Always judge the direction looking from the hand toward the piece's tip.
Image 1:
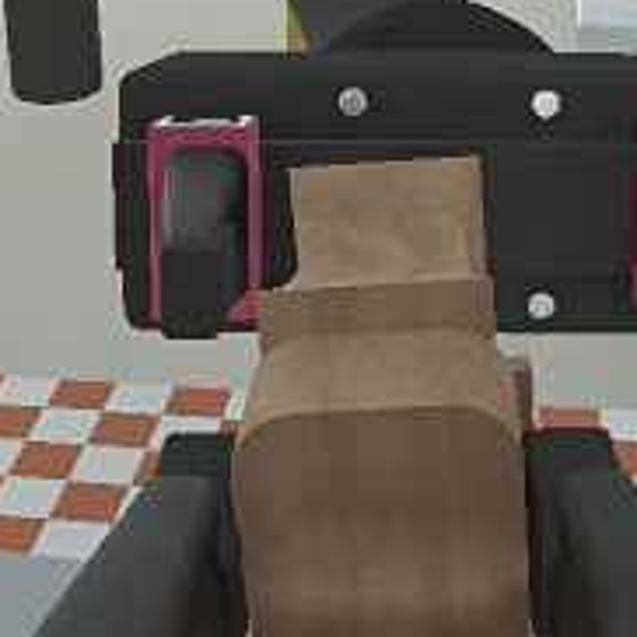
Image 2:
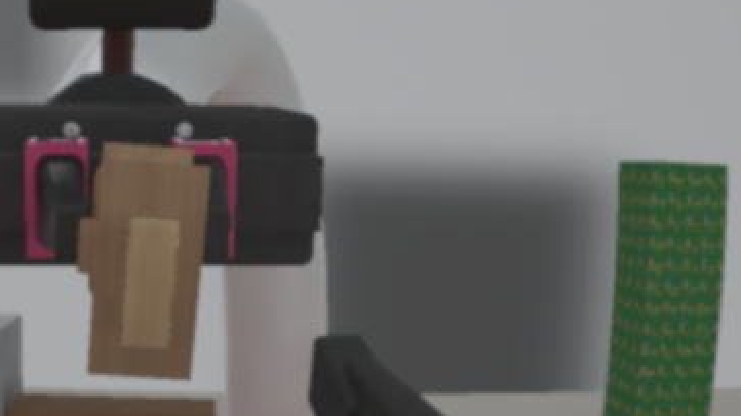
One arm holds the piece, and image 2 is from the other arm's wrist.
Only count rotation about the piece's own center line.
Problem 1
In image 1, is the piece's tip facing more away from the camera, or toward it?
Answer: away
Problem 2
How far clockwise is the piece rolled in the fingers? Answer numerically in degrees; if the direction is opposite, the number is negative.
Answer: -4
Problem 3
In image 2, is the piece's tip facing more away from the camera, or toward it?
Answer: toward
